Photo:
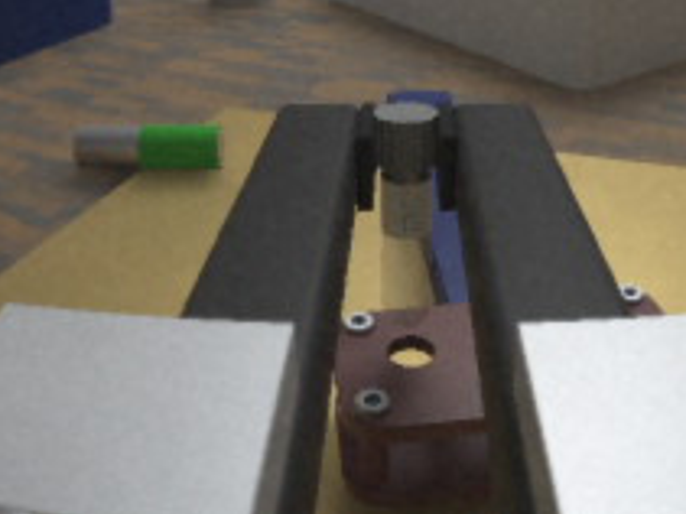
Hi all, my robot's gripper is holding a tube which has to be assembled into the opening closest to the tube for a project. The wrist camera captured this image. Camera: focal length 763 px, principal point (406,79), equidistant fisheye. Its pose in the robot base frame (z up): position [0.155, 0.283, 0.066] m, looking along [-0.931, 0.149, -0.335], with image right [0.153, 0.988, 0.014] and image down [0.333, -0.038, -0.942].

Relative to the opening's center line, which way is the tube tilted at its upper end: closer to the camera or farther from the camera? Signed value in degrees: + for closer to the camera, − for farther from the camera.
-4
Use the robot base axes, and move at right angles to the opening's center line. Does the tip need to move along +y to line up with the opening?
yes
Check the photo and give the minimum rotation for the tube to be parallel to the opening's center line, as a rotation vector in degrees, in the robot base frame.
[0, 4, 0]
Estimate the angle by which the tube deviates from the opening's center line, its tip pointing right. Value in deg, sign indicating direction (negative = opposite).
+1
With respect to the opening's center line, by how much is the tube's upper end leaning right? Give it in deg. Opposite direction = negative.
-1
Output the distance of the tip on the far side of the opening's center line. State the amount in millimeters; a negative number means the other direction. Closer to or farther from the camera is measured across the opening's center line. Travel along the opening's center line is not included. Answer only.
-0.1
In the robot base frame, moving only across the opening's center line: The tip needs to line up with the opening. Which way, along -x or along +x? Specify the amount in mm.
+x, 0.1 mm
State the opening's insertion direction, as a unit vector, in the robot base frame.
[0.00, 0.00, -1.00]
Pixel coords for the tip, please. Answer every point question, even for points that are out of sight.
(405,323)
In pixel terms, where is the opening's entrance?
(411,350)
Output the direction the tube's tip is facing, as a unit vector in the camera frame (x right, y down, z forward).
[0.00, 0.96, 0.27]
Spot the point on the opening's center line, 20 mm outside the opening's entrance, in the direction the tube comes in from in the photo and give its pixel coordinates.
(413,259)
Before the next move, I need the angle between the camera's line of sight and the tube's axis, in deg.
56°
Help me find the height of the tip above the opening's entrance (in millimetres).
6.3 mm
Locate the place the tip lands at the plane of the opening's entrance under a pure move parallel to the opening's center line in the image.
(405,350)
